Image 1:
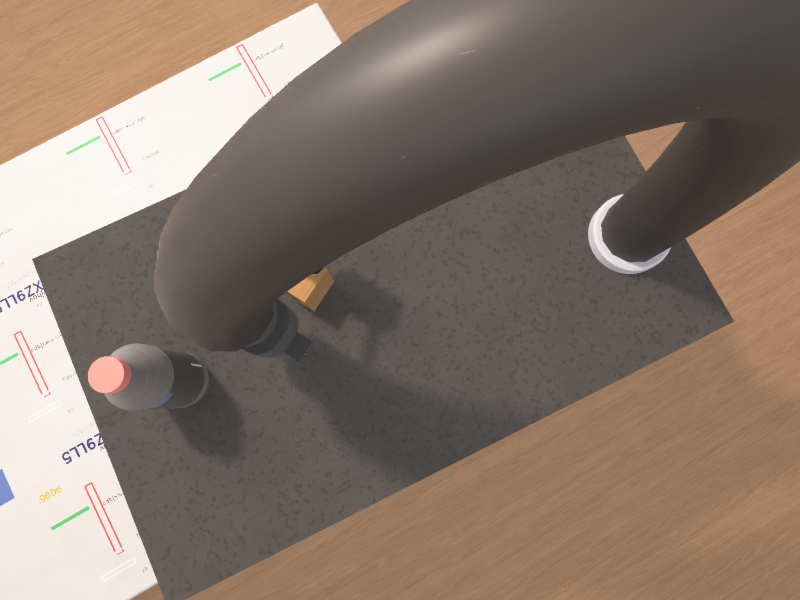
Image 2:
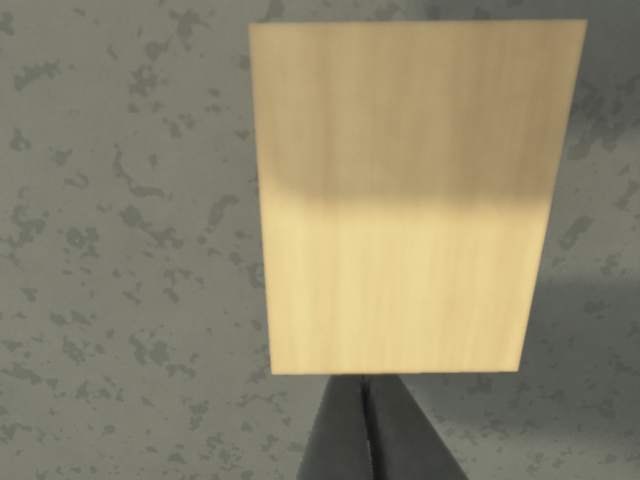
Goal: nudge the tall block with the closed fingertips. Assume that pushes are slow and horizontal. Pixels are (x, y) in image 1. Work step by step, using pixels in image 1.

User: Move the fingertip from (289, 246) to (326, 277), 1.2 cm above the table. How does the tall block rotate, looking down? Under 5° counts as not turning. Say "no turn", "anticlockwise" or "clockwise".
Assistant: Center of mass: (307, 283)
Looking along the push, its line passes 1.9 cm left of the center of mass.
Pushing on the left turns it clockwise.
Answer: clockwise
